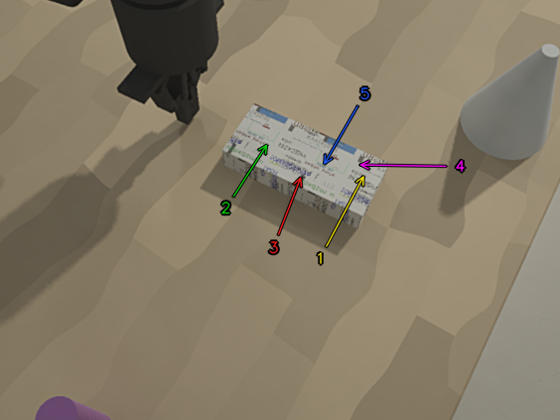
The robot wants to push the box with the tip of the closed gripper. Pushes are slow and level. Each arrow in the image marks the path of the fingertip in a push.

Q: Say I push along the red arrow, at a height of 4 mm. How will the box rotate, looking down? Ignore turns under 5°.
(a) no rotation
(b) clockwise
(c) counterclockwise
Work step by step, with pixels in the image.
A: The push goes from (278, 234) to (300, 178).
In the image, it goes mostly up.
The center of mass is at (304, 164).
The push's line passes through the center of mass.
Pushing up, through the center of mass, slides it with almost no turn.
Answer: a
